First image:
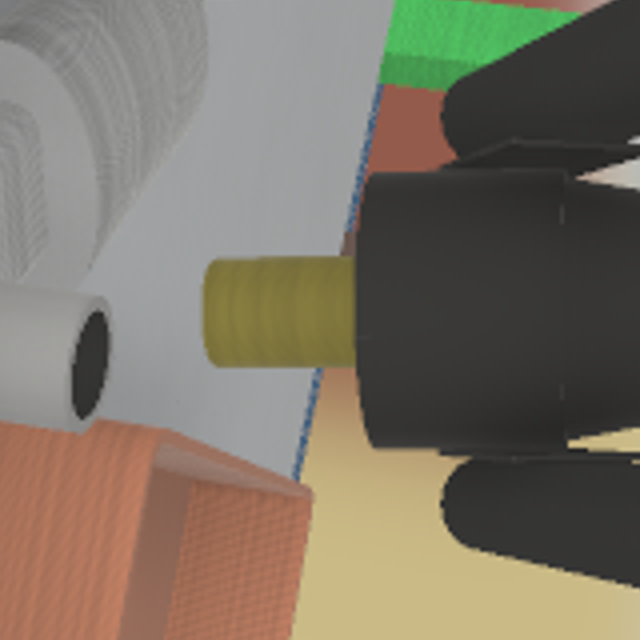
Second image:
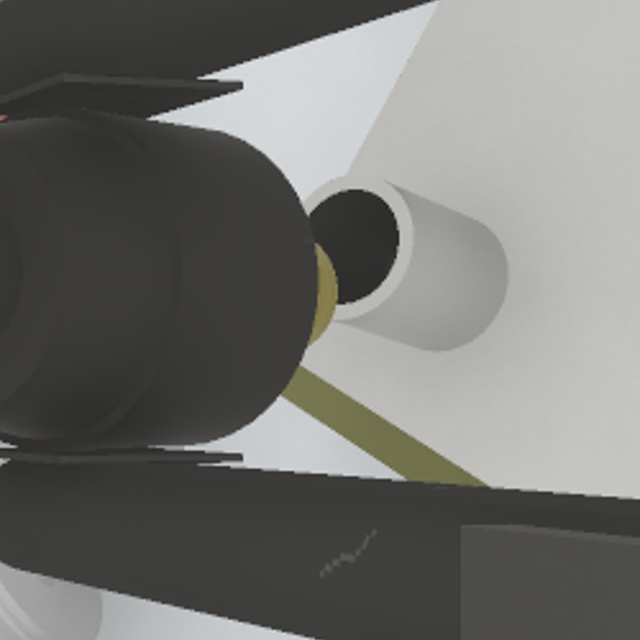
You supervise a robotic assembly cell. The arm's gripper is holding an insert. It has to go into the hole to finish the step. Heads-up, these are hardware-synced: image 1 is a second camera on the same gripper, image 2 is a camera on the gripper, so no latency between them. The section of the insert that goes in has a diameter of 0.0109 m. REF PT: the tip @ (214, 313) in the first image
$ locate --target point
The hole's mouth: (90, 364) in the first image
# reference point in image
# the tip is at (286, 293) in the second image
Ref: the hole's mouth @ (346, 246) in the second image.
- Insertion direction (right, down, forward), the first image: [-0.97, -0.15, 0.17]
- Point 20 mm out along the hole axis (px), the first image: (282, 395)
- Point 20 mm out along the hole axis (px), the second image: (223, 200)
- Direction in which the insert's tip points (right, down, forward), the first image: [-0.98, 0.00, 0.18]
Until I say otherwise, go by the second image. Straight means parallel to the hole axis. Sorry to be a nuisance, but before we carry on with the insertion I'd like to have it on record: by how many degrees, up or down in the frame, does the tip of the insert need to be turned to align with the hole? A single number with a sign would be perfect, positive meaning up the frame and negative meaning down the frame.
-8°
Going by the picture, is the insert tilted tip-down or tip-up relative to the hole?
tip-up
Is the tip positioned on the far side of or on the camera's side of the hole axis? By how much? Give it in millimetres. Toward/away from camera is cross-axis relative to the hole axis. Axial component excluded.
4.5 mm to the camera's side
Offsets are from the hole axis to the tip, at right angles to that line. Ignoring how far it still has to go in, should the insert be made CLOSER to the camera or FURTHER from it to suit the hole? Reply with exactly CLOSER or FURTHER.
FURTHER
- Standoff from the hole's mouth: 12.5 mm
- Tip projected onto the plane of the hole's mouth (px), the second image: (361, 318)
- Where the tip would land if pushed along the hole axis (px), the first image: (94, 295)
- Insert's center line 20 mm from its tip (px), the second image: (151, 285)
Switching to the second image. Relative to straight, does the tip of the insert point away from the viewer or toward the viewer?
away
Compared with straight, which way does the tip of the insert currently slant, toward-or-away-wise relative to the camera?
Away from the camera
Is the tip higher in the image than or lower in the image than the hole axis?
Lower
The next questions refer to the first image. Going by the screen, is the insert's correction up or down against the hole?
The correction is down on the screen.
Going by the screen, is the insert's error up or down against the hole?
The error is up on the screen.
